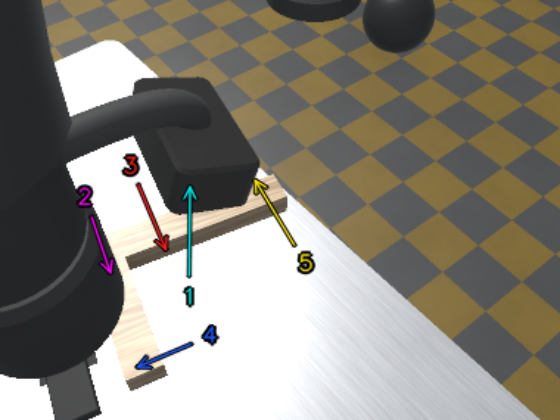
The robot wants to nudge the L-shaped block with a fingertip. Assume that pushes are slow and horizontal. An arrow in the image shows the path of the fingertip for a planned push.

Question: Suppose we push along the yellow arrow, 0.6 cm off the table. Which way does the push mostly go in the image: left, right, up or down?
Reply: up

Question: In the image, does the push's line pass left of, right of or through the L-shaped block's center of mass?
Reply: Right of it

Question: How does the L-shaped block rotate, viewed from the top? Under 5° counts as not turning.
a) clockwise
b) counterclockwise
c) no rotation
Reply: b
